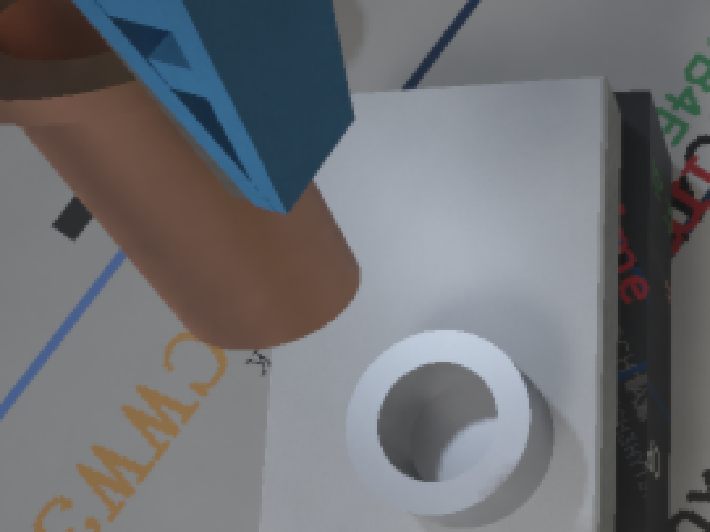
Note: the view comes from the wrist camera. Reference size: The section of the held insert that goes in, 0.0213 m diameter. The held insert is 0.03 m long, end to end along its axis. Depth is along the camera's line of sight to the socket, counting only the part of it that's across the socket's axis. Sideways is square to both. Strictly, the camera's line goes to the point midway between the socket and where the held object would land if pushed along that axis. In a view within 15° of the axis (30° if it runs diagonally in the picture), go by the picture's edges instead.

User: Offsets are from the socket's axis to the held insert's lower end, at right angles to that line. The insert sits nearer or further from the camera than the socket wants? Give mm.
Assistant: Further, 3.9 mm.
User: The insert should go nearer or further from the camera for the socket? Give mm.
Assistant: Nearer, 3.9 mm.
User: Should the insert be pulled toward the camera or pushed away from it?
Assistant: pulled
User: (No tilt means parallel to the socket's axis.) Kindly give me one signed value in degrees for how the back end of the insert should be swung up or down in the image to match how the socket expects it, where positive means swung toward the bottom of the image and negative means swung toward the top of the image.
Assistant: +21.7°
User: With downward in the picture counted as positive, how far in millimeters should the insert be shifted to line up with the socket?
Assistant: +2.3 mm
